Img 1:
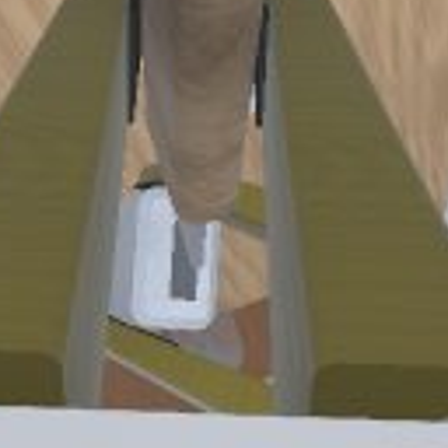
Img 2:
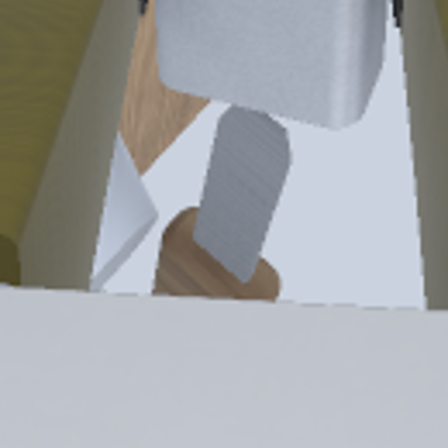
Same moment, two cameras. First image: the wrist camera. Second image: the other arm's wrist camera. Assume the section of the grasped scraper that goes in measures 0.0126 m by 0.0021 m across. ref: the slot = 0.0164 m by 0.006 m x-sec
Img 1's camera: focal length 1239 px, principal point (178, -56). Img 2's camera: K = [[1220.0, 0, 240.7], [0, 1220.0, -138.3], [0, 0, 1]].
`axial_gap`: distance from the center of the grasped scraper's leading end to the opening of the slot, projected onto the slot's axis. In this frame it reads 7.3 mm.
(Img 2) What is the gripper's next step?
Tilt the grasped scraper's tail end 7° right and 19° toward the camera, pivoting on its tip. Roll it 19° clockwise, as seen from its tail end. Move the grasped scraper 1.4 mm right and 1.7 mm toward the camera. Then slide it straight in.
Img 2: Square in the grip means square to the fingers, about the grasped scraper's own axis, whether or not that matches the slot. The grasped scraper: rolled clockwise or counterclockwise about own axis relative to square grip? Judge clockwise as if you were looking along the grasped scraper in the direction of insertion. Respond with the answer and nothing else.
Counterclockwise
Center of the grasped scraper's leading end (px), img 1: (189, 250)
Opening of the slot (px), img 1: (185, 260)
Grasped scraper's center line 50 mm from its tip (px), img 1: (191, 171)
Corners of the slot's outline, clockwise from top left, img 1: (174, 220), (200, 223), (195, 300), (169, 298)
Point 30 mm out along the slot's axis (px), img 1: (226, 257)
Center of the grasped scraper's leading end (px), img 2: (262, 113)
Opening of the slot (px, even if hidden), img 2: (272, 84)
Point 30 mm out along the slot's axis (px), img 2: (269, 232)
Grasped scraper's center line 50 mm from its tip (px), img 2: (225, 246)
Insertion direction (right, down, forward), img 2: [0.00, -0.85, -0.52]
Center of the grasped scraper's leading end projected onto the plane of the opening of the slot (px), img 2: (262, 75)
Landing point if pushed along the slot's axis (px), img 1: (180, 251)
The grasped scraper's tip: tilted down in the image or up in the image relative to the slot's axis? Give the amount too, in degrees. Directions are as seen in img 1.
Down, 15°
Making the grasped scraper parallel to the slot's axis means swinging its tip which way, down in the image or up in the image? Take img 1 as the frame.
Up
